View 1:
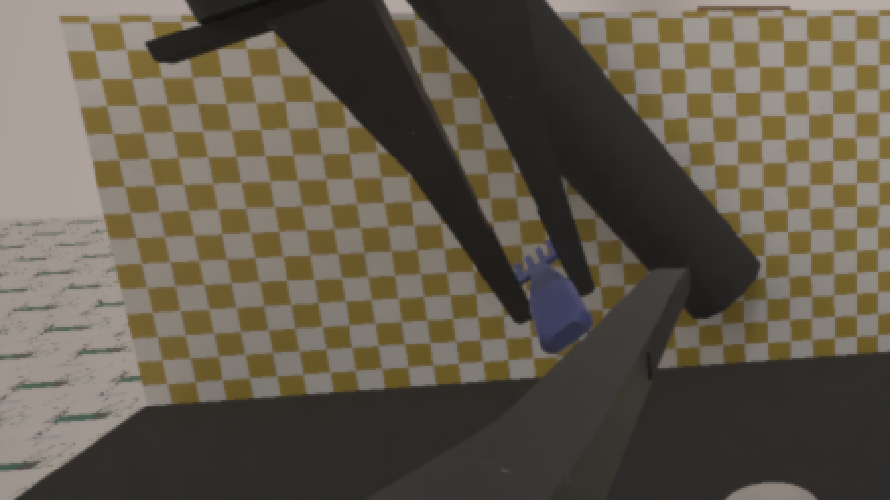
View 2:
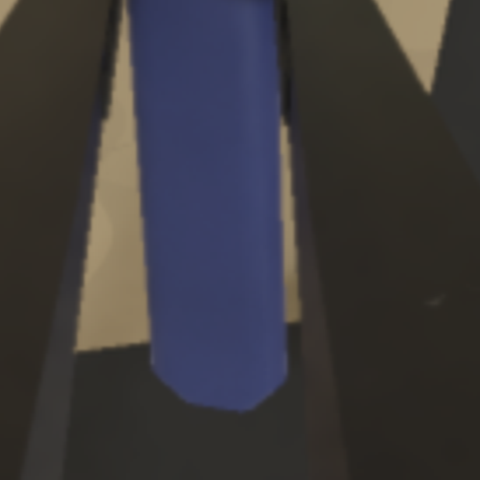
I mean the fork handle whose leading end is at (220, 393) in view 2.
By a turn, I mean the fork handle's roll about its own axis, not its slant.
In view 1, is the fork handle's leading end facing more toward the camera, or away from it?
toward

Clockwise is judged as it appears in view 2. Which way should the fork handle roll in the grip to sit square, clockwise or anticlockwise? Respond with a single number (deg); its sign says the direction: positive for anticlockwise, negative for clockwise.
14
